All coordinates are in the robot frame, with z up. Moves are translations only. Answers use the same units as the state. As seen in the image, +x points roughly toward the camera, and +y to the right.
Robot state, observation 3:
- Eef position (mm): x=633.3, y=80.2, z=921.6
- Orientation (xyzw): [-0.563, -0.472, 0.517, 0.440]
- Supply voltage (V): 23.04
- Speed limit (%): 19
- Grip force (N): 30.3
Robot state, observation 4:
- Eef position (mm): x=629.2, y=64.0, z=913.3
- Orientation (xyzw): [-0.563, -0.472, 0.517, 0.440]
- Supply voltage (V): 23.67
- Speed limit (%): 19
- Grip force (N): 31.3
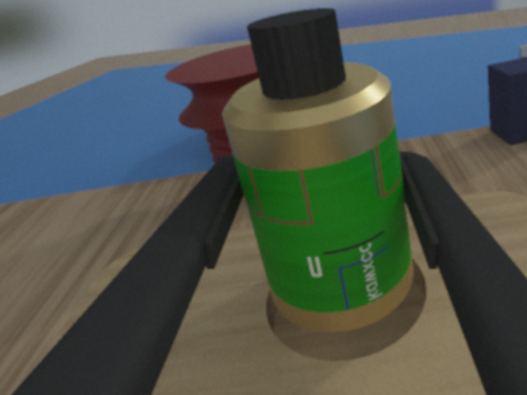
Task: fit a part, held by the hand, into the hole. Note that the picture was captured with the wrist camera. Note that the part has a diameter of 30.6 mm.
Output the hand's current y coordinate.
64.0 mm
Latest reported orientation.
[-0.563, -0.472, 0.517, 0.440]
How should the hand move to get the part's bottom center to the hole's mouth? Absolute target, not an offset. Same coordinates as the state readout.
x=629.2, y=64.0, z=910.7
